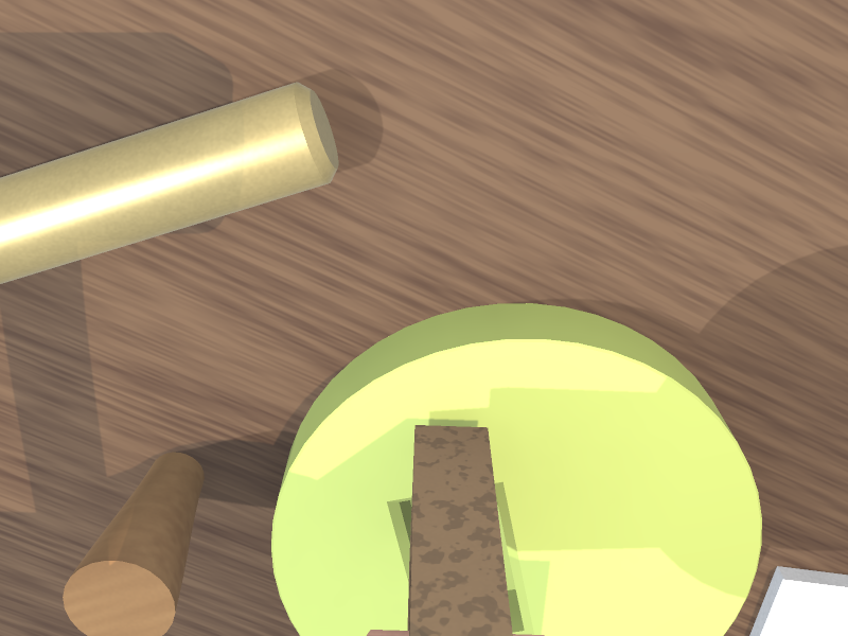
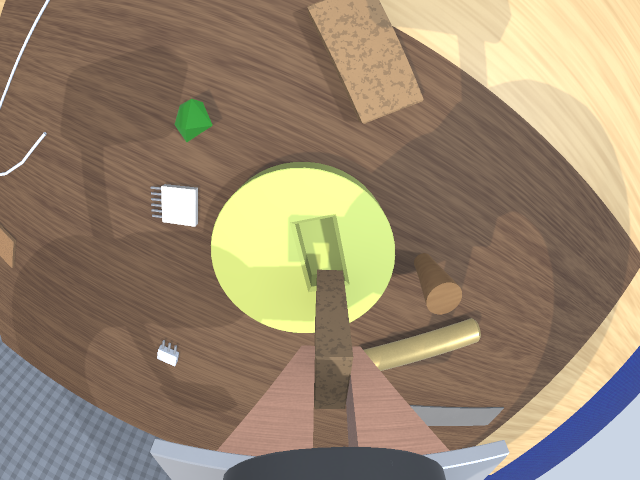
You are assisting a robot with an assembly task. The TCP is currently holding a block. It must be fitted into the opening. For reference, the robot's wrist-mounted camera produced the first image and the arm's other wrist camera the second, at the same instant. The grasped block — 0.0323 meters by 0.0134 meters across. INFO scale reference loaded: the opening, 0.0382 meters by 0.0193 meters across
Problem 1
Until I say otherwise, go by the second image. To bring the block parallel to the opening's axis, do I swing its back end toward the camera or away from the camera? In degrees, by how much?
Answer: 0°
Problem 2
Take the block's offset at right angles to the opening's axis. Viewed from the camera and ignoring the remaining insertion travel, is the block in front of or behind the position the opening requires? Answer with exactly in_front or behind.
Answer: behind
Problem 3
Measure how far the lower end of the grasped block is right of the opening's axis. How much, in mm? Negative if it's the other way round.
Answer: 3.3
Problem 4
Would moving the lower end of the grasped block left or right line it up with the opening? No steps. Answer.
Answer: left
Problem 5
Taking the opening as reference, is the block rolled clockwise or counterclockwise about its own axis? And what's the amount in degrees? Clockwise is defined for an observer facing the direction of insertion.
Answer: 14° clockwise
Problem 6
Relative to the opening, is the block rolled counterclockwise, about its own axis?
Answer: no
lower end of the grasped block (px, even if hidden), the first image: [446, 496]
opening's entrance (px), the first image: [464, 575]
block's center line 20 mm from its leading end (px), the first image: [449, 566]
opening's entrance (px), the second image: [321, 255]
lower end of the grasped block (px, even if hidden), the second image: [328, 295]
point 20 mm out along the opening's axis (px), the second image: [321, 275]
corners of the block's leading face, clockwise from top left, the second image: [318, 270], [341, 270], [337, 317], [316, 316]
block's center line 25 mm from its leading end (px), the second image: [329, 324]
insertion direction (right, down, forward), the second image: [0.00, -0.41, 0.91]
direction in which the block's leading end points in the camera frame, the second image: [0.00, -0.41, 0.91]
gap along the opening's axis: 3.8 mm
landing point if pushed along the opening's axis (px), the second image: [328, 291]
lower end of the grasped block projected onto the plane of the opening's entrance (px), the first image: [446, 485]
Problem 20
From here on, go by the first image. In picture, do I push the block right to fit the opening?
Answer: Yes
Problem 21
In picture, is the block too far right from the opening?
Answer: No
